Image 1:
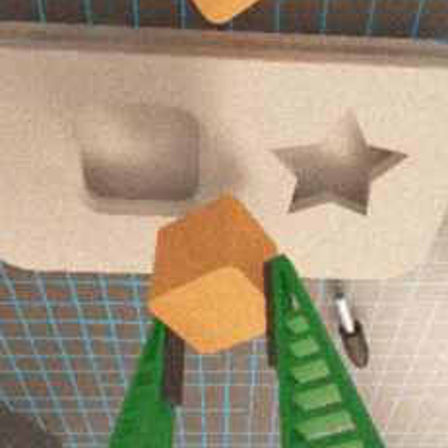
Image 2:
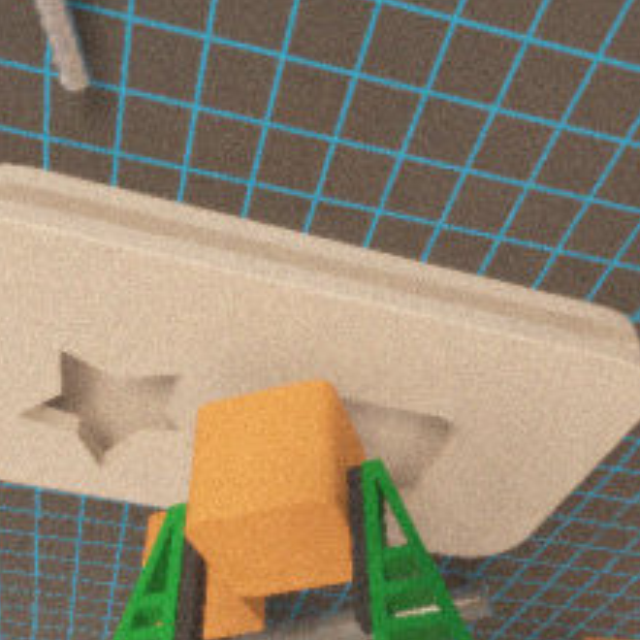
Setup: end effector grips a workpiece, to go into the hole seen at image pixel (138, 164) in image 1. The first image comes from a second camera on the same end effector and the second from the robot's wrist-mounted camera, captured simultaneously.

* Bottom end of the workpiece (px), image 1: [218, 242]
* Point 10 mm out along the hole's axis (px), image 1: [133, 190]
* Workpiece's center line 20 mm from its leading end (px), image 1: [217, 304]
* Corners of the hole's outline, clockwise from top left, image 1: [66, 107], [199, 112], [198, 212], [84, 208]
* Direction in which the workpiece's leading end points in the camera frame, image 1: [-0.01, -0.72, 0.70]
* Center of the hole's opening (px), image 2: [362, 461]
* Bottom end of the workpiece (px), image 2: [283, 435]
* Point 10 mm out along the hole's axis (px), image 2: [364, 504]
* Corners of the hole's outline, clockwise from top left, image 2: [312, 398], [464, 429], [404, 513], [269, 490]
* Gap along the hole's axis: 10.1 mm
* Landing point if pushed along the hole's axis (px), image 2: [284, 390]
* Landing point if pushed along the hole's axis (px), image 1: [218, 215]
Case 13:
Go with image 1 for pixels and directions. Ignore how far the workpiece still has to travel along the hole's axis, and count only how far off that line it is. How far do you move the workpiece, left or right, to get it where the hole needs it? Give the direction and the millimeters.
21.1 mm left
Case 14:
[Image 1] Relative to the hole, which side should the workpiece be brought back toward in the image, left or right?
Left
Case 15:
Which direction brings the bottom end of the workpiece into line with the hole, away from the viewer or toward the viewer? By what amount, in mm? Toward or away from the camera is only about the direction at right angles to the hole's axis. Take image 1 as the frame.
Toward, 13.5 mm
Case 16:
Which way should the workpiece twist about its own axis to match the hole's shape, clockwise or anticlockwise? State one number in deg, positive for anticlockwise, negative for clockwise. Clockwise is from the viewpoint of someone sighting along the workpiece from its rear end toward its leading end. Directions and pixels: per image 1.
-36
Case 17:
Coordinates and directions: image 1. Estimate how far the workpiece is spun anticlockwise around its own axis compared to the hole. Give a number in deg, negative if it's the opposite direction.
+36
